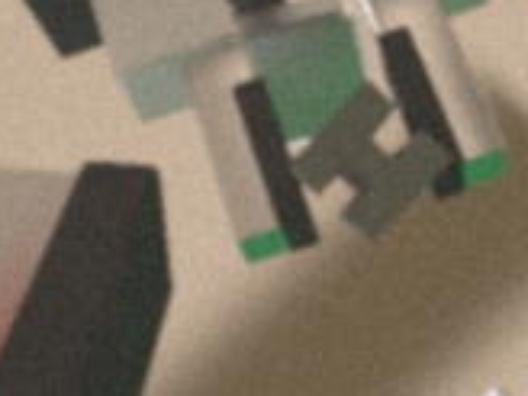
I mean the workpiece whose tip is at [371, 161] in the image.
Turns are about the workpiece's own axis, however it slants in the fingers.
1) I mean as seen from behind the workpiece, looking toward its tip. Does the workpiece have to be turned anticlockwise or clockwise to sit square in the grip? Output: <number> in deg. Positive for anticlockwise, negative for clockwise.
28
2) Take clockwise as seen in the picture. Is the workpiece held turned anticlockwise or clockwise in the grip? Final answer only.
Anticlockwise
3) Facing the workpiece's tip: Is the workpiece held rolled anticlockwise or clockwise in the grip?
Anticlockwise
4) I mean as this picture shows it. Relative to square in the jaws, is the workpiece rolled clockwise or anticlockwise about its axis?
Anticlockwise
